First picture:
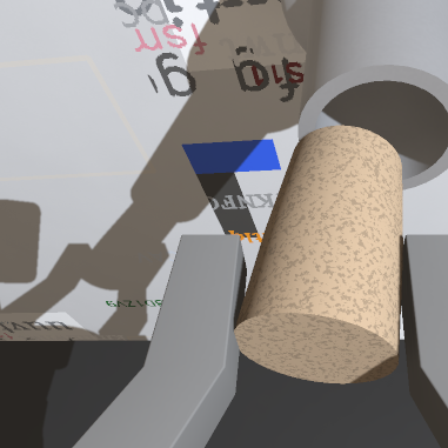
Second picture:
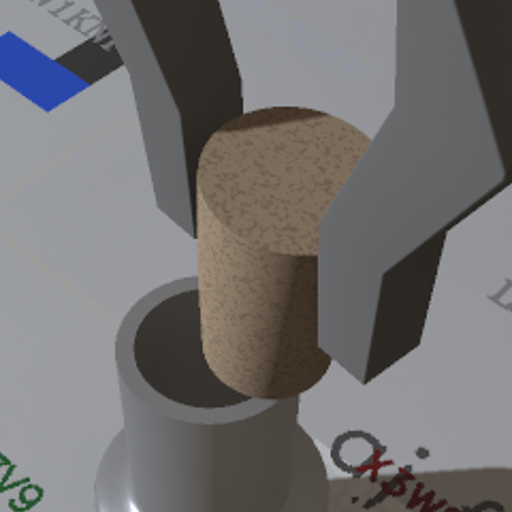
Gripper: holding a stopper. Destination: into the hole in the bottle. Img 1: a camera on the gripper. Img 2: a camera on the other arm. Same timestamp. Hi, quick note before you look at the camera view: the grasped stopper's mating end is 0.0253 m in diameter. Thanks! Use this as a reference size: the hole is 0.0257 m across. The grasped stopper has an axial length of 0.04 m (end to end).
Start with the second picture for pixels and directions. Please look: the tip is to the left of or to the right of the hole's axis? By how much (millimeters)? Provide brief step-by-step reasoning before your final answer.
Tip at (267, 343), hole at (210, 346)
Gap along the axis ≈ 1.2 mm
Pushed straight in, it lands at (267, 347)
Its miss has a component of 57.7 px right
Scale that way ≈ 5.92 px/mm
Offset = 57.7 / 5.92 = 9.7 mm
Answer: right, 9.7 mm

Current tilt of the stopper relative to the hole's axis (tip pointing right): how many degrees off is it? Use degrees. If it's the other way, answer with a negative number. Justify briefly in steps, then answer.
Tip at (267, 343)
30 mm back along its center line: (287, 226)
If it were straight, that would be at (274, 214)
The difference has a component of 12.8 px right
At about 6.89 px/mm, that's 12.8 / 6.89 = 1.9 mm
Its tail end leans asin(1.9 / 30) = 4° that way, so its tip points left
Answer: -4

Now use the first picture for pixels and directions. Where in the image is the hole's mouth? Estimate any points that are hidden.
(382, 137)

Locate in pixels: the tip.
(346, 167)

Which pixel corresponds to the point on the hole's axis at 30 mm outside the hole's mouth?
(382, 272)

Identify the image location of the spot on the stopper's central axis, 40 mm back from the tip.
(315, 351)

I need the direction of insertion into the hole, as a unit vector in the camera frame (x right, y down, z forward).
[0.05, -0.85, 0.52]

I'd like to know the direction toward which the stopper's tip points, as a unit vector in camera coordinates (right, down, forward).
[0.15, -0.84, 0.51]

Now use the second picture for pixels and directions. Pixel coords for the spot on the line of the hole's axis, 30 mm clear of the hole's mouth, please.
(207, 218)

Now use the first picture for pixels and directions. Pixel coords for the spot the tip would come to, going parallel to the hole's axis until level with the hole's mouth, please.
(346, 163)

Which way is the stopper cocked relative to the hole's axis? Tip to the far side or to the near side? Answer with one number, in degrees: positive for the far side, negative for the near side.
0
